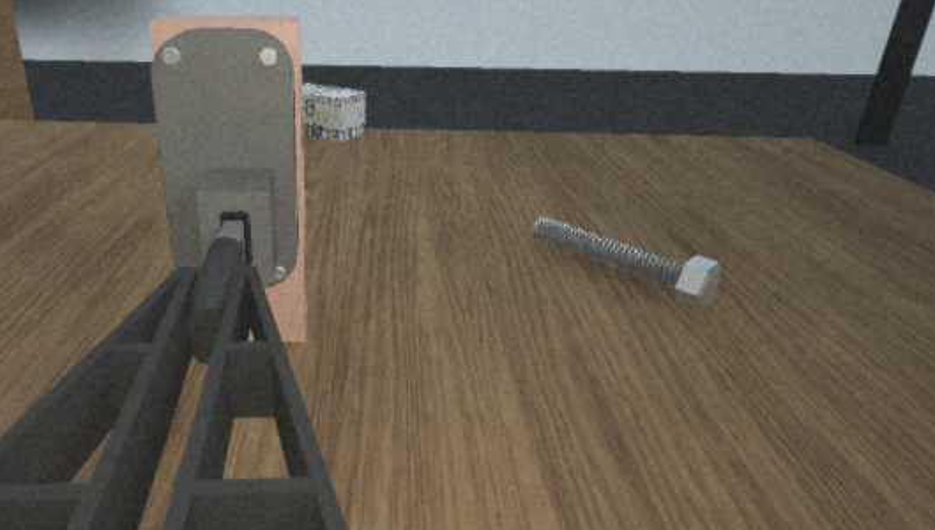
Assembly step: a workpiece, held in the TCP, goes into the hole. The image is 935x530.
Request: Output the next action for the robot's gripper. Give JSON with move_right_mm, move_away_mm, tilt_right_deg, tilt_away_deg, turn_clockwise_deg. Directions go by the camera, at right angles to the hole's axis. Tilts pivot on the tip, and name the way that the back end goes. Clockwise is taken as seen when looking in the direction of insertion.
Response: {"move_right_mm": -0.1, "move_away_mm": -0.3, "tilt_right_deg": 0, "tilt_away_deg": 0, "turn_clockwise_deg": 0}
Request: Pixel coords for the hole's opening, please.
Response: (236, 239)
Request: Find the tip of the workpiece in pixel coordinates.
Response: (235, 243)
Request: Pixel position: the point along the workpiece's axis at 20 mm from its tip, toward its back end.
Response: (222, 284)
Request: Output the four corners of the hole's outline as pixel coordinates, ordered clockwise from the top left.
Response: (223, 214), (245, 214), (248, 262), (227, 262)
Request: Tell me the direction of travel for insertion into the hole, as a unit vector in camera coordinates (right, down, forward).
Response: [-0.04, -0.39, 0.92]
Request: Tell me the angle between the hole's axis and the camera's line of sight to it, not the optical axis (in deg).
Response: 26
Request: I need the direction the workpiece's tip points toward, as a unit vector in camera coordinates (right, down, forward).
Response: [-0.04, -0.39, 0.92]
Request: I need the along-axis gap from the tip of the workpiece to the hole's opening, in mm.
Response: 2.0
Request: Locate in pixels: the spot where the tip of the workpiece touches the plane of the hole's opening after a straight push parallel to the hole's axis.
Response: (236, 240)
